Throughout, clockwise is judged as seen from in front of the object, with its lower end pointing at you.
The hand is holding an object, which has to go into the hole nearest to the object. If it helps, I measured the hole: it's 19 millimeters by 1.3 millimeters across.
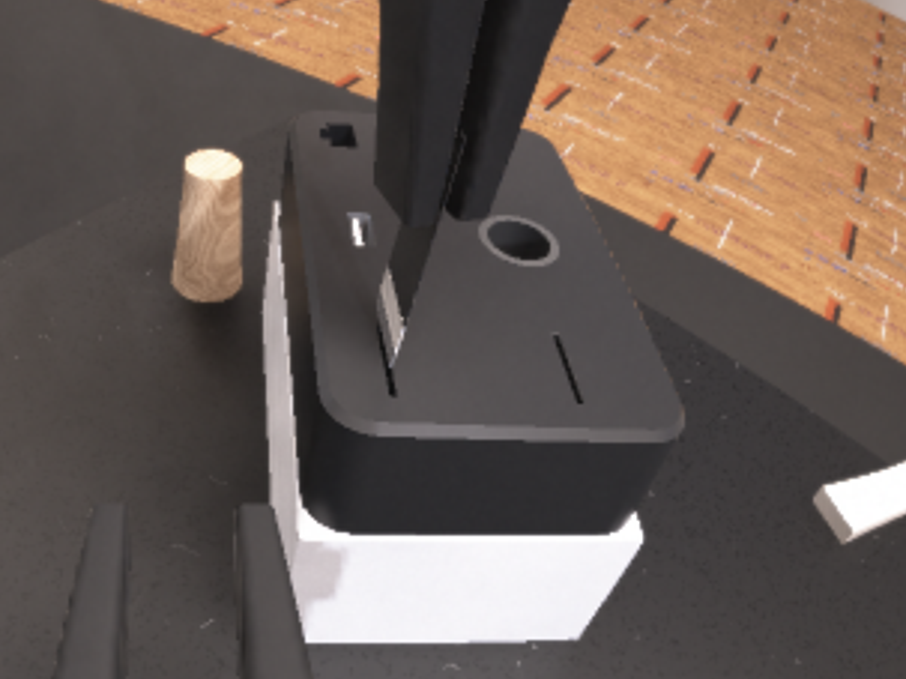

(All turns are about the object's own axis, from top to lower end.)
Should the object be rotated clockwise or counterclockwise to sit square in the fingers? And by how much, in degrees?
Clockwise, 16 deg
